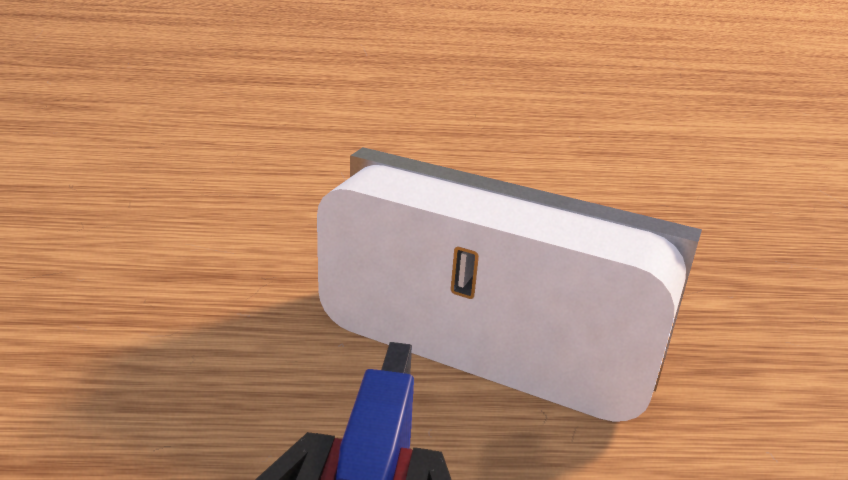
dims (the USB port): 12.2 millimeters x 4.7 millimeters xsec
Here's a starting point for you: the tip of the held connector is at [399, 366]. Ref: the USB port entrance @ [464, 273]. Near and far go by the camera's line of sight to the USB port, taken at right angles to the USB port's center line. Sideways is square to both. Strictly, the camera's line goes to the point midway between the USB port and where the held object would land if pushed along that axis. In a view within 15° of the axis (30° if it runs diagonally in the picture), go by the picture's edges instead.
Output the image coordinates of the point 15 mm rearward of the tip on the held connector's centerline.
[385, 417]

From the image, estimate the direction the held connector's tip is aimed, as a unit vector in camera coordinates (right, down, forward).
[0.15, -0.48, 0.87]

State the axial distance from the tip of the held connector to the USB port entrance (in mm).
40.5

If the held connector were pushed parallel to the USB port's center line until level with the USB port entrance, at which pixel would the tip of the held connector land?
[475, 272]

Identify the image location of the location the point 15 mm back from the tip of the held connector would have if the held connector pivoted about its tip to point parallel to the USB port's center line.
[362, 412]

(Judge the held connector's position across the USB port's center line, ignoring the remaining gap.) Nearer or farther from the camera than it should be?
nearer

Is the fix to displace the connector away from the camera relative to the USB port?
Yes

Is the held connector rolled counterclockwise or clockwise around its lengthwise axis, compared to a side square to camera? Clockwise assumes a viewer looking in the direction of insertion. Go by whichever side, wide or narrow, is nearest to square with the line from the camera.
Counterclockwise

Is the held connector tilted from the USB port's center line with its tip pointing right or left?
Left

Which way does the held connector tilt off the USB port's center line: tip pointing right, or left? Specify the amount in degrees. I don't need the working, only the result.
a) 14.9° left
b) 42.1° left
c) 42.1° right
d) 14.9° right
a
